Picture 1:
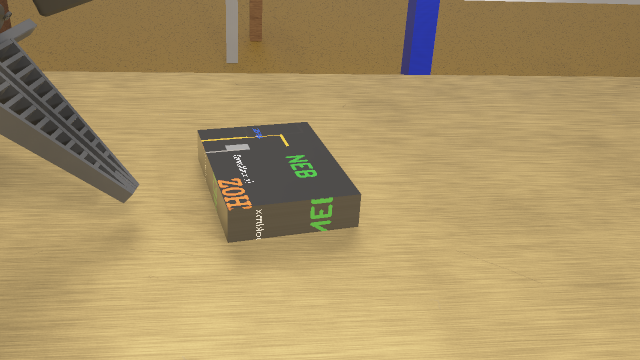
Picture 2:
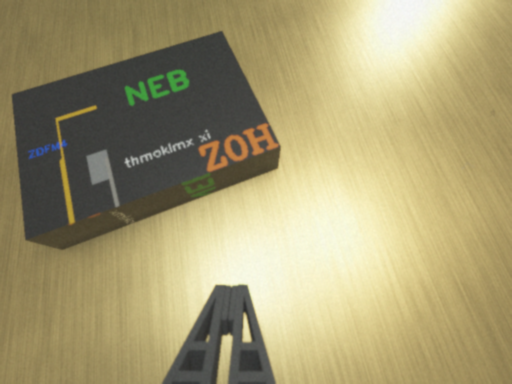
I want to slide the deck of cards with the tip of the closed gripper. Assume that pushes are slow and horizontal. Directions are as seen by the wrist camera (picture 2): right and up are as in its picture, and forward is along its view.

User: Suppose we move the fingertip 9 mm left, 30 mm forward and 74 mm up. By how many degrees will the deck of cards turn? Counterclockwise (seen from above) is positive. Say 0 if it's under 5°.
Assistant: 32

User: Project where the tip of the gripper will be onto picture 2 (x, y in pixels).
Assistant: (218, 104)
